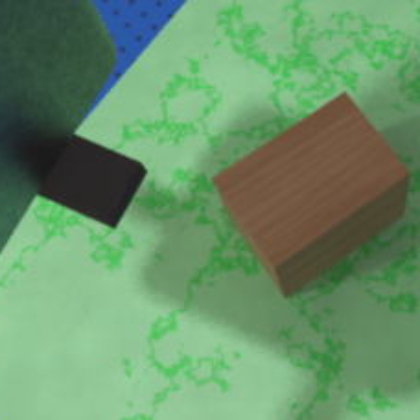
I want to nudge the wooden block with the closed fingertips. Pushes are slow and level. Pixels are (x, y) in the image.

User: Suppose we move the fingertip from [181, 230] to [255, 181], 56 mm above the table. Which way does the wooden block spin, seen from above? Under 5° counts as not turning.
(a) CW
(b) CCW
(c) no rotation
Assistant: a

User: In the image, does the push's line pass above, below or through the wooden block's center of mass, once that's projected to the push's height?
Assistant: Above it

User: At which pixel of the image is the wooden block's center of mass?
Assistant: [314, 198]

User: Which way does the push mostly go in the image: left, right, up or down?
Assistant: right
